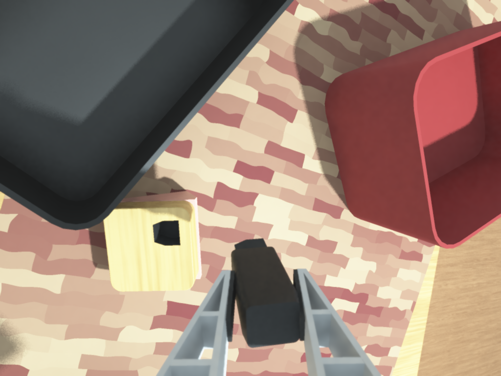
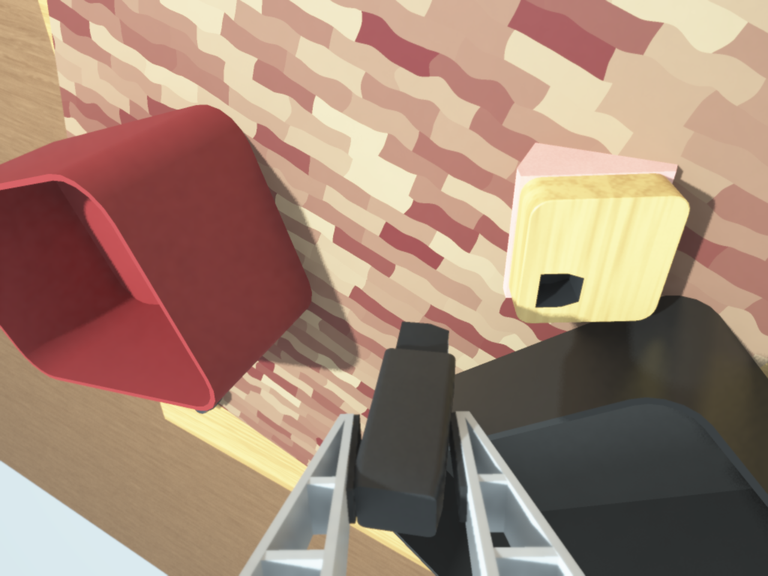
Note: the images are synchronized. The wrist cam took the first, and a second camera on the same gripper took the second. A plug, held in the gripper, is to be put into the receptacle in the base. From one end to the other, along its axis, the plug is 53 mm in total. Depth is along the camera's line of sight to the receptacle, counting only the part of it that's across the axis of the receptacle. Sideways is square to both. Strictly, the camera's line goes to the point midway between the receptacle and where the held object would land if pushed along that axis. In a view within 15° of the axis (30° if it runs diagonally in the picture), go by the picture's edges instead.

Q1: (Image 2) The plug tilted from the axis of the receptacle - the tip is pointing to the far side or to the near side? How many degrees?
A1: far side, 5°
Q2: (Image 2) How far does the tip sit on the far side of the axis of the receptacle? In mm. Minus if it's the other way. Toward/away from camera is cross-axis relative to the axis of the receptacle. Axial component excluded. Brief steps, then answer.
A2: Image 2: tip at (425, 340), receptacle at (559, 290)
Image 1: tip at (249, 252), receptacle at (166, 233)
Let g be the gap along the axis, d the offset away from image 2's camera, and s the offset to the right in image 2
s ≈ -41.1 mm
In image 2 it looks 0.4 mm out along the axis: 0.66 g + 0.74 d + 0.13 s = 0.4
In image 1 it looks -15.0 mm out along the axis: 0.4 g - 0.52 d + 0.76 s = -15.0
Solving: g = 23.5 mm, d = -13.2 mm
Answer: -13.2
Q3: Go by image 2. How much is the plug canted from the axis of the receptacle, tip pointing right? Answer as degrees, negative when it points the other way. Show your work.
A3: Tip at (425, 340)
50 mm back along its center line: (397, 498)
If it were straight, that would be at (438, 507)
The difference has a component of 35.2 px left
At about 4.76 px/mm, that's 35.2 / 4.76 = 7.4 mm
Its tail end leans asin(7.4 / 50) = 9° that way, so its tip points right
Answer: +9
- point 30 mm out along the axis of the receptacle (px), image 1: (148, 255)
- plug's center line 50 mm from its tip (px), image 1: (271, 318)
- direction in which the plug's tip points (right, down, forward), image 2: [0.18, -0.57, 0.80]
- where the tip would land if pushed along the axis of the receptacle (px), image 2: (421, 289)
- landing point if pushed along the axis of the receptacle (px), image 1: (250, 235)
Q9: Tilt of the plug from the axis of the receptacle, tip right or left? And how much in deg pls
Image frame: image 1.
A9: left, 10°
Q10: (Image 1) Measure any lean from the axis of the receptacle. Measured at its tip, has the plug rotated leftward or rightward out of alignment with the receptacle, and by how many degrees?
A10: Leftward, 10°
